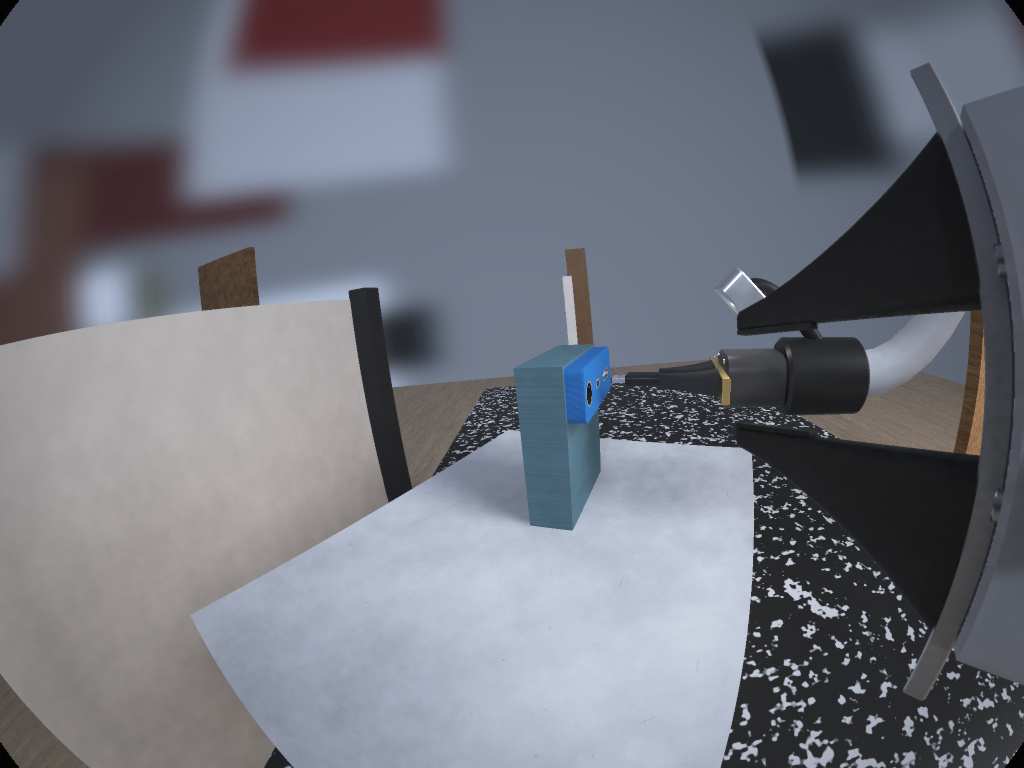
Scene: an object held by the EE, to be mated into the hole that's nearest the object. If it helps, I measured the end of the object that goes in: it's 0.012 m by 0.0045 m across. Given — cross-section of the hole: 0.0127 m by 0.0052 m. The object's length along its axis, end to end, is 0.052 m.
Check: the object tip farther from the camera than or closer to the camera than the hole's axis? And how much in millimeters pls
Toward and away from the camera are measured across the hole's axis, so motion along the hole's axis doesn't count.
Can't tell exactly from this view: probably between 7 mm closer and 12 mm farther. I'd look again from closer, or from another side.
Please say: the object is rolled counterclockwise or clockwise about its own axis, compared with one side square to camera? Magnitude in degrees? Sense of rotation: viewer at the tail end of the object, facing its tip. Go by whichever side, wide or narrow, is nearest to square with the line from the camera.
Can't tell exactly from this view: somewhere between 4 degrees counterclockwise and 38 degrees counterclockwise. I'd look again from closer, or from another side.
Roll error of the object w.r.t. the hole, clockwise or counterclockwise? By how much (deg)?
Can't tell exactly from this view: probably between 28 degrees clockwise and 6 degrees counterclockwise. A closer look or another angle would help.
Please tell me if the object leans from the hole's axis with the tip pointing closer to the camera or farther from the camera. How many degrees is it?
2 degrees farther
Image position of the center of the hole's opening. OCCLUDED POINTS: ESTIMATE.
(598, 382)
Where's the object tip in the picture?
(613, 379)
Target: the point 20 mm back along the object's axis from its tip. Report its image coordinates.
(635, 378)
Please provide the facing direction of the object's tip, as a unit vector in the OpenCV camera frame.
[-0.89, 0.00, 0.45]
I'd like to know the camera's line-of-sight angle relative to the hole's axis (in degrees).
78
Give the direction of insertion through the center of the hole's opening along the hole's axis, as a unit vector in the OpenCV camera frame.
[-0.91, 0.01, 0.41]
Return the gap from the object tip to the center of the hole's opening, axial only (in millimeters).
13
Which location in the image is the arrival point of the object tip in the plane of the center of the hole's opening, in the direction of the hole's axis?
(597, 379)
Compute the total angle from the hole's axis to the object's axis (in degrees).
2
